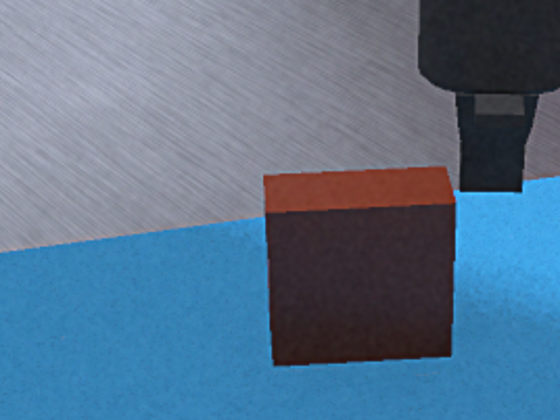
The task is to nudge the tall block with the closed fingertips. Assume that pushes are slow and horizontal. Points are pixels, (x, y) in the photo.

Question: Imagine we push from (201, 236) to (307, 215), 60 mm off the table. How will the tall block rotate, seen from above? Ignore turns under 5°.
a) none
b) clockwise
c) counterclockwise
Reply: a
